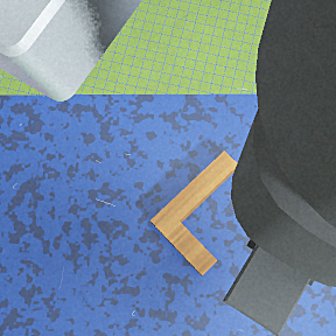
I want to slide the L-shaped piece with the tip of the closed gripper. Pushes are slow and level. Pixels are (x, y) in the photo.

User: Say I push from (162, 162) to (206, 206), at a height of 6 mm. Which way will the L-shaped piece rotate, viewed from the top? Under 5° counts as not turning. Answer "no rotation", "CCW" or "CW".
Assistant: CW
